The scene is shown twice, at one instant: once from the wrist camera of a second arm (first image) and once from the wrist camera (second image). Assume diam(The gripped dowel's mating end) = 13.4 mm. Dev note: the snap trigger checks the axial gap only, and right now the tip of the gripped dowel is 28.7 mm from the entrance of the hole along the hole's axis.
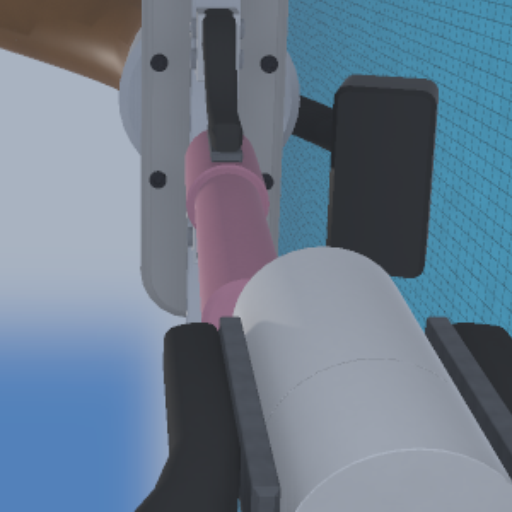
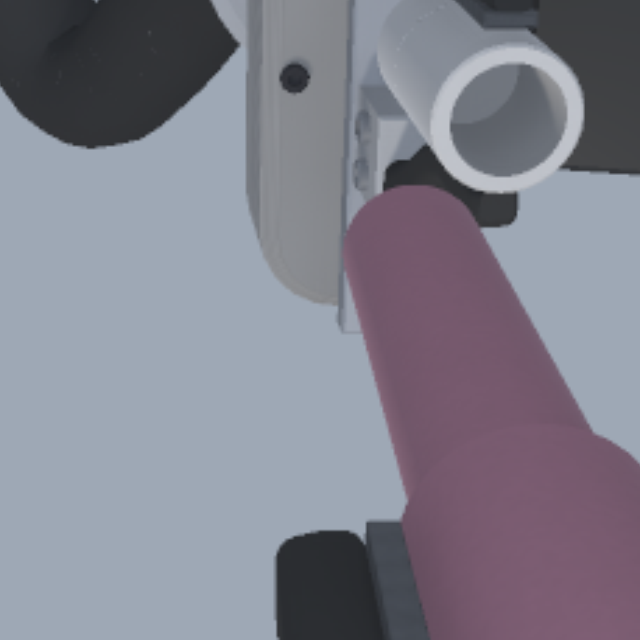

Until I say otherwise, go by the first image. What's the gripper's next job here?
Tilt the gripped dowel's back end 6 degrees toward the viewer, pivoting on its leading end. Move the gripped dowel 8 mm to the right and 16 mm toward the viewer. Then guide it straight in.
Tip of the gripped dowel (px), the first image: (248, 324)
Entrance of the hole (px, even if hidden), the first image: (316, 322)
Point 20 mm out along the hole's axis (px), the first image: (284, 239)
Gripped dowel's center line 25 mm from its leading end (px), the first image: (236, 257)
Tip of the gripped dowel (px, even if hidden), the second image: (410, 247)
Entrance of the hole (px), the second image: (508, 120)
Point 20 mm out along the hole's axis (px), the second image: (564, 182)
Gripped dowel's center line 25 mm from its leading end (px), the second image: (454, 355)
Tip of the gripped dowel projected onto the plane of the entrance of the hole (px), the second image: (355, 148)
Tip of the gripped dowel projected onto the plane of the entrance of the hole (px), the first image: (282, 462)
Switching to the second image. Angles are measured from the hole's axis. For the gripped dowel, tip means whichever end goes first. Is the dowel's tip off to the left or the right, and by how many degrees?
The right, 5°
